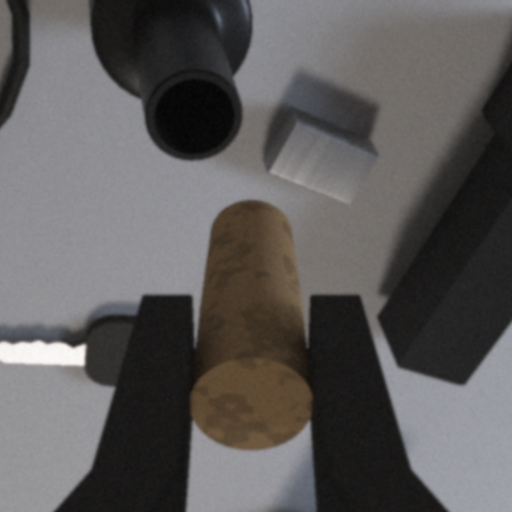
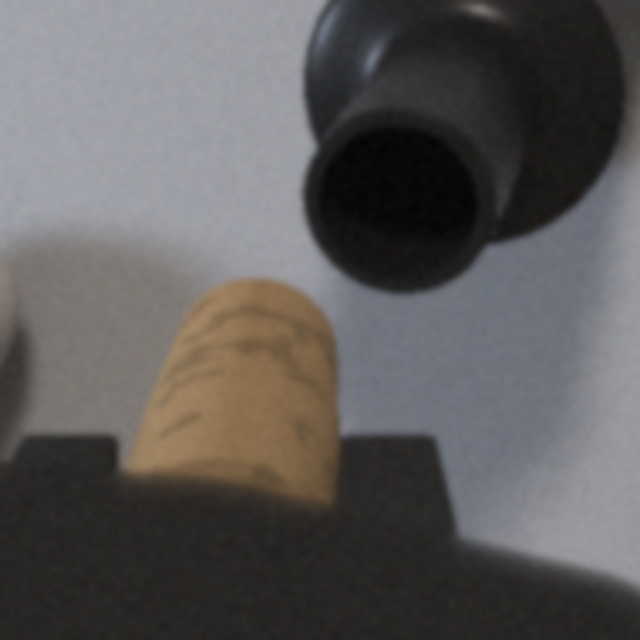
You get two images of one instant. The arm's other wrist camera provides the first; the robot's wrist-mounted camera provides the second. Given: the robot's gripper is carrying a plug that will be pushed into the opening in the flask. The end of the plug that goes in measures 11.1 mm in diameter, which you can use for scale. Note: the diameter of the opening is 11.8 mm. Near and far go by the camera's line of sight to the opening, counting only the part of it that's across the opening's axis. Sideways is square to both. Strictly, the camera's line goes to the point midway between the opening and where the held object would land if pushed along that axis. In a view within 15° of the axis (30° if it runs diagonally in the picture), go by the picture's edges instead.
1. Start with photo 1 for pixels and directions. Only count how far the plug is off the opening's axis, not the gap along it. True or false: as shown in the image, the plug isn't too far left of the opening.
True
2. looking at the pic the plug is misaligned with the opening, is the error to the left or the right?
to the right
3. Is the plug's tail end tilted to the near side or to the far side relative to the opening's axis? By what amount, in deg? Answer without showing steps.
2 deg to the near side
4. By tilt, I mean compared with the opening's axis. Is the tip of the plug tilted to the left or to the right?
The tip is tilted to the right.
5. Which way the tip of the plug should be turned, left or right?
It should be turned to the left.
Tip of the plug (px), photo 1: (251, 235)
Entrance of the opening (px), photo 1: (194, 117)
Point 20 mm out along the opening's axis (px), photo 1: (211, 185)
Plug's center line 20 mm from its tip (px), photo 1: (251, 338)
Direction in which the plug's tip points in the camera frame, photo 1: [0.00, -0.62, 0.78]
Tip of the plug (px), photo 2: (256, 354)
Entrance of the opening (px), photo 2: (397, 203)
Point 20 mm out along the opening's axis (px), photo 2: (348, 287)
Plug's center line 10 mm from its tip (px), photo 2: (245, 414)
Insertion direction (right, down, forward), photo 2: [0.15, -0.30, 0.94]
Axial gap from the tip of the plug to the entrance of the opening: 33 mm
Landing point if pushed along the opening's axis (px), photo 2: (353, 203)
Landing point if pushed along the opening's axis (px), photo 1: (216, 115)
